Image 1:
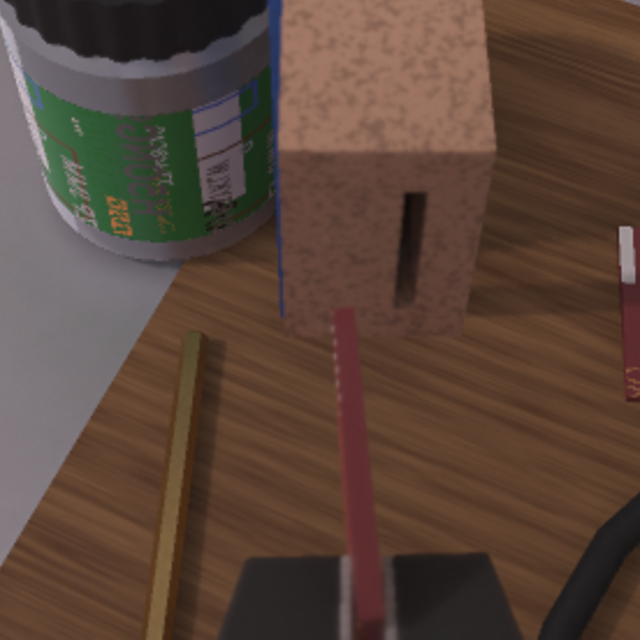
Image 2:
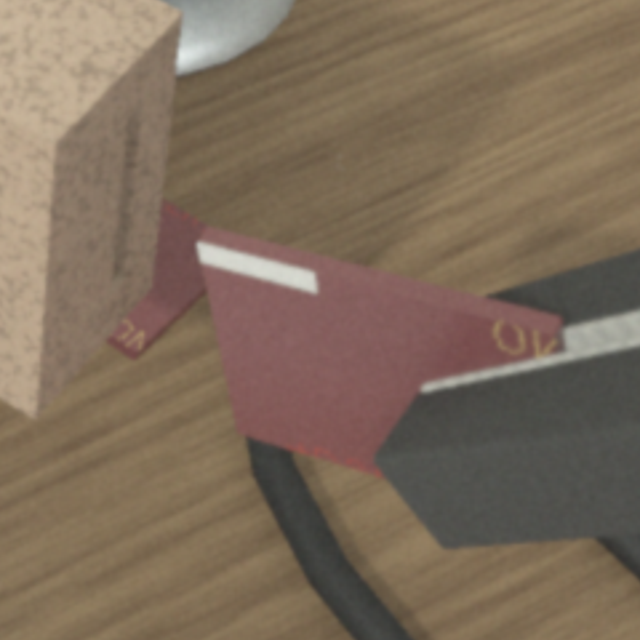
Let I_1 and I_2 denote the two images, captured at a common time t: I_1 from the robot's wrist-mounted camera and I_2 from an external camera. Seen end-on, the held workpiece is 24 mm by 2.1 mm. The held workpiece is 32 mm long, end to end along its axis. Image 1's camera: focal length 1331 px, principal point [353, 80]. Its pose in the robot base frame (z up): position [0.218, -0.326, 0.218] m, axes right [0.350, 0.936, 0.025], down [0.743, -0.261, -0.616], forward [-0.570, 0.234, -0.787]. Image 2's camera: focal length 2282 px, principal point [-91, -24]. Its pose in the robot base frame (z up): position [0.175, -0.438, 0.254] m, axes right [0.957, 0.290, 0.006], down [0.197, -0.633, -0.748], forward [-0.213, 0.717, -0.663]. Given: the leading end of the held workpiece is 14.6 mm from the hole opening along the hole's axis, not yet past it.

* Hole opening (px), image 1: [409, 254]
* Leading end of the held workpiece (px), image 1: [346, 388]
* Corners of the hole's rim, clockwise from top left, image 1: [404, 191], [428, 191], [413, 309], [392, 309]
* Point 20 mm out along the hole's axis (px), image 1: [416, 433]
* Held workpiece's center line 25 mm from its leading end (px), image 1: [367, 619]
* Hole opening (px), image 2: [125, 203]
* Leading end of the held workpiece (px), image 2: [221, 332]
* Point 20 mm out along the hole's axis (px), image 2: [313, 302]
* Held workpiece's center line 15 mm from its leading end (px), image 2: [376, 376]
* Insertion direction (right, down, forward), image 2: [-0.80, -0.40, 0.44]
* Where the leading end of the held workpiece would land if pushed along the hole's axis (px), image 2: [85, 258]
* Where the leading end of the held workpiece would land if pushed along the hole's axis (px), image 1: [345, 262]
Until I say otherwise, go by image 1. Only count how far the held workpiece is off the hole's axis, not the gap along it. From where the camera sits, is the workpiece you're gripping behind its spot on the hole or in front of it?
Behind
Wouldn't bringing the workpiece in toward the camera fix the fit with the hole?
Yes
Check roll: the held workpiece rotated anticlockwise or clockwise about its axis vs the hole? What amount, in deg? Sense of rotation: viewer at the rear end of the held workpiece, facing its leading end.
Anticlockwise, 2°
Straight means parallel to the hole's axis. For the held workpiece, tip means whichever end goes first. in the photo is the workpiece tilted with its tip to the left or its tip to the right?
left
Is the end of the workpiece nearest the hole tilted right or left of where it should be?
left
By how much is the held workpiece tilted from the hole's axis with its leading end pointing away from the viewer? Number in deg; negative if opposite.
15
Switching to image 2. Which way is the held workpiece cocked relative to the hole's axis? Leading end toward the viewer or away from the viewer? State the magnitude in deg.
Away, 10°
